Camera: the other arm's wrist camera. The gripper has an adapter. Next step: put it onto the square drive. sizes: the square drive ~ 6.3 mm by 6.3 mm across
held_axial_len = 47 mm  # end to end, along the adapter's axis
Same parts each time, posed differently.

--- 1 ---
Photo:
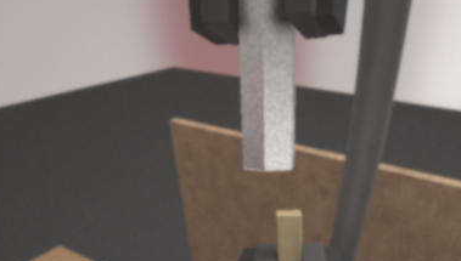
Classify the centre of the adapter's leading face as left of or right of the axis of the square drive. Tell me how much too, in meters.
0.0048 m left
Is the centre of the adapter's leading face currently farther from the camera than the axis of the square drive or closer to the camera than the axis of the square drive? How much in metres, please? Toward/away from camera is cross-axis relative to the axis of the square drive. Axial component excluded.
0.0030 m farther

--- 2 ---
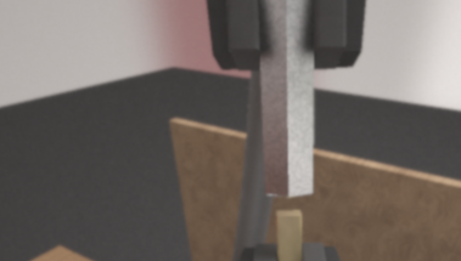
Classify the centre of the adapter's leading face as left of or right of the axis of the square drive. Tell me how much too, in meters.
0.0000 m
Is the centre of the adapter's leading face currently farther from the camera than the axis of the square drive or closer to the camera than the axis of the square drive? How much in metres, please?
0.0031 m farther

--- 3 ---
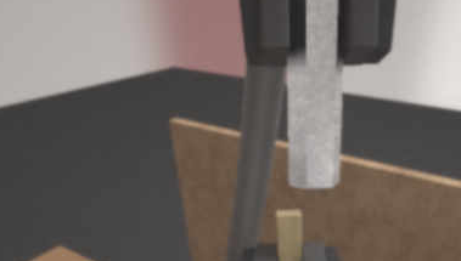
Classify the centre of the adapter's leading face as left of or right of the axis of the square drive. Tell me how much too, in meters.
0.0068 m right
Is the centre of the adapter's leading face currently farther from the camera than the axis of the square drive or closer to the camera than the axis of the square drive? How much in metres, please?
0.0076 m farther

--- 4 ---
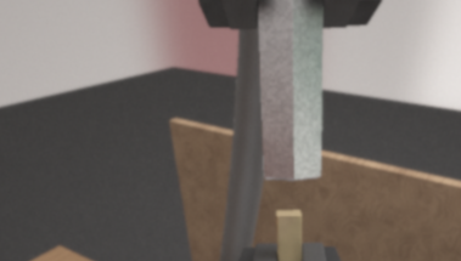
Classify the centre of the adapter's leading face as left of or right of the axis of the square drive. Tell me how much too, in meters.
0.0007 m right
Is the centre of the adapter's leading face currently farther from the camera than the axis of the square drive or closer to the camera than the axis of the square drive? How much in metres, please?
0.0117 m closer

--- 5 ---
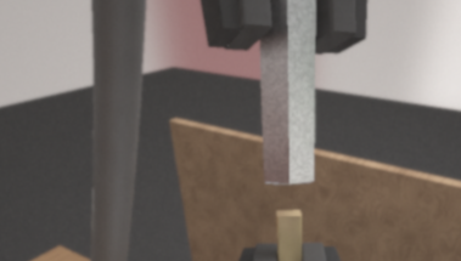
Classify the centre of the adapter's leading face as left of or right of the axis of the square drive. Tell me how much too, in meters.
0.0001 m right
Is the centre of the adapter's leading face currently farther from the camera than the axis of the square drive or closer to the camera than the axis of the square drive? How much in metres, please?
0.0000 m

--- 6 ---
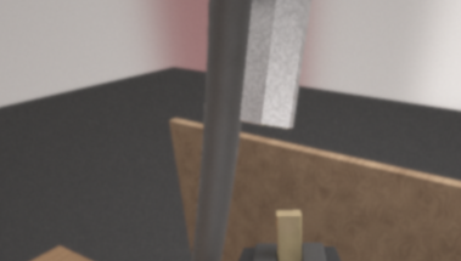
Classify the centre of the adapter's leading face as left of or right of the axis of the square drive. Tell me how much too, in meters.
0.0051 m left
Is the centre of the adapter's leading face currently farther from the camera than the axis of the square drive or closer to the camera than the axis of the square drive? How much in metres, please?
0.0033 m farther

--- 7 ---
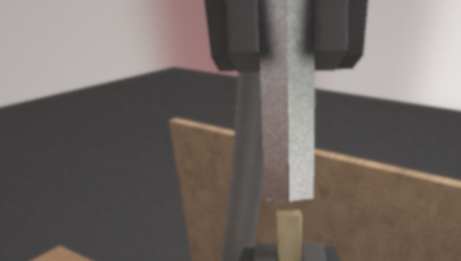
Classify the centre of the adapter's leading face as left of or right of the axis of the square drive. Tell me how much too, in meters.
0.0000 m
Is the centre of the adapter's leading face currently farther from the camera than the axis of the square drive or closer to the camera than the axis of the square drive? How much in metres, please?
0.0000 m

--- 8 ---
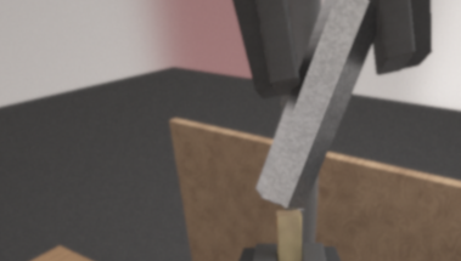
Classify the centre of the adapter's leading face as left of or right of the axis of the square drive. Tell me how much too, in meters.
0.0024 m left
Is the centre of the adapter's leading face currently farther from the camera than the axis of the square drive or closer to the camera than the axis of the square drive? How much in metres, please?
0.0025 m farther
